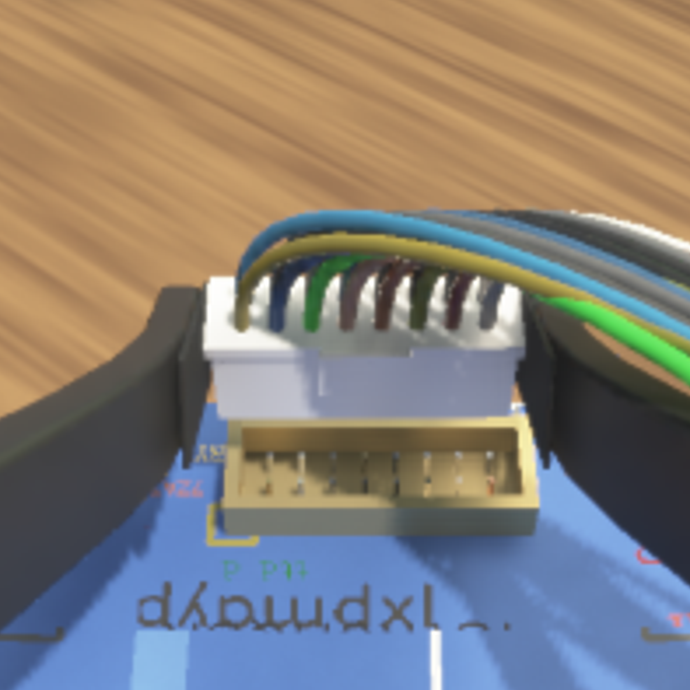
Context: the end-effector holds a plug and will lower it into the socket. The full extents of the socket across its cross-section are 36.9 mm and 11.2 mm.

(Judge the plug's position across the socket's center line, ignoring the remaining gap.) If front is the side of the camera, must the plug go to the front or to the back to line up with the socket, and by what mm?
To the front, 5 mm.

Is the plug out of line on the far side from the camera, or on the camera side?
On the far side from the camera, 5 mm.

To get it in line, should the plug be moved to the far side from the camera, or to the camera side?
To the camera side, 5 mm.

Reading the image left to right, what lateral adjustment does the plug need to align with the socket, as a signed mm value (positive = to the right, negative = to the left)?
+2 mm

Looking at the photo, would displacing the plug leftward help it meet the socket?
No
